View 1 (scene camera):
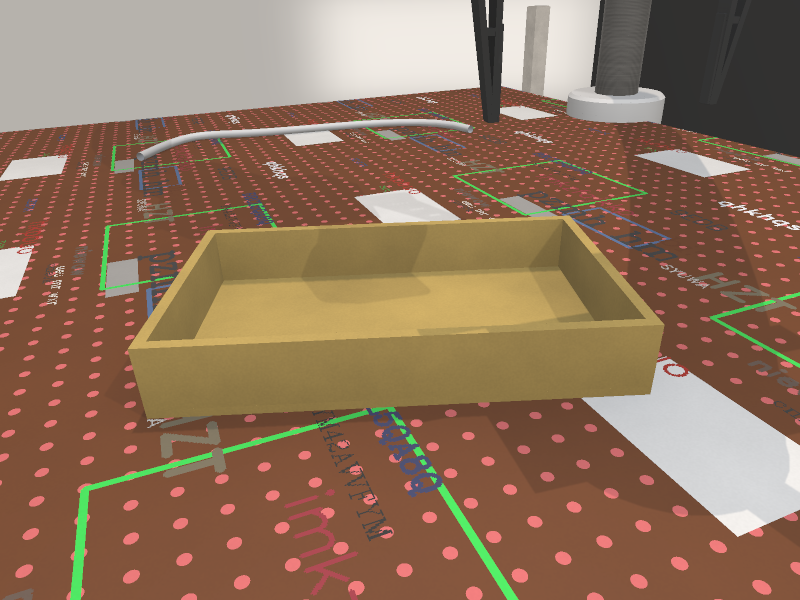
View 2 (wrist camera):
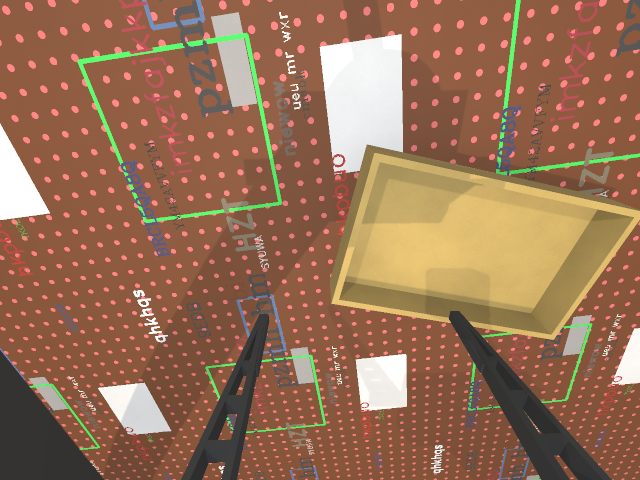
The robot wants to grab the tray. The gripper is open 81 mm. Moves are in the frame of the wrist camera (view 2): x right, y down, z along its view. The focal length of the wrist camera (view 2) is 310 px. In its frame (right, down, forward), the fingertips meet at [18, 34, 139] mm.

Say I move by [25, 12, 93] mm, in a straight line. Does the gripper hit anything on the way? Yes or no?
Yes

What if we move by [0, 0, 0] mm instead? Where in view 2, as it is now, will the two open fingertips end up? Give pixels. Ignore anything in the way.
[268, 317] and [448, 314]

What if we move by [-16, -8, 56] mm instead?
[258, 282] and [386, 280]
